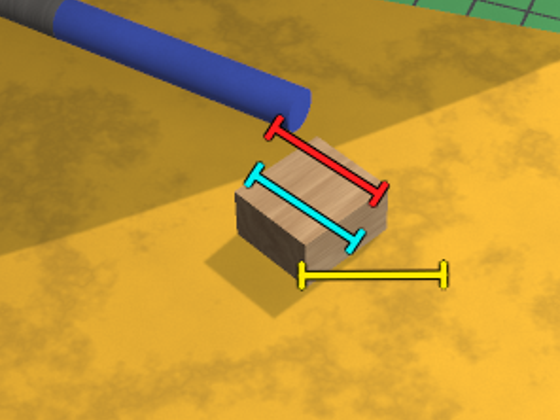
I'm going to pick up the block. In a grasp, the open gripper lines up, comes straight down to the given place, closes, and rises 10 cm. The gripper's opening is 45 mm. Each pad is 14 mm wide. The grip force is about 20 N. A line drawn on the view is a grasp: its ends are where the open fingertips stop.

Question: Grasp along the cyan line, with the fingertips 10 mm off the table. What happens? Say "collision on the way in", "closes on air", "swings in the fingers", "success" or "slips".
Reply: success
